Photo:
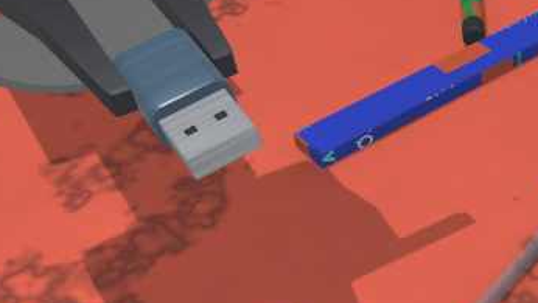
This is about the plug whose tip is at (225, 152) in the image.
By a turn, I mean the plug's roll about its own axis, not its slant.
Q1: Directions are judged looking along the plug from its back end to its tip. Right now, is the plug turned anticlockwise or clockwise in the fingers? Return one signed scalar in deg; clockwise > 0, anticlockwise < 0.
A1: 7
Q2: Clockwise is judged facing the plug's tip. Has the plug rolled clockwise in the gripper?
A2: No
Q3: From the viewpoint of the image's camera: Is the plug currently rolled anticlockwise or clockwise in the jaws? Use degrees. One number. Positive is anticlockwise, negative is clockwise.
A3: 7
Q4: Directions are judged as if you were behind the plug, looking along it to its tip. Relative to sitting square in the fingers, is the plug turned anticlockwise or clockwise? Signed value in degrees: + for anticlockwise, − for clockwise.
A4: -7
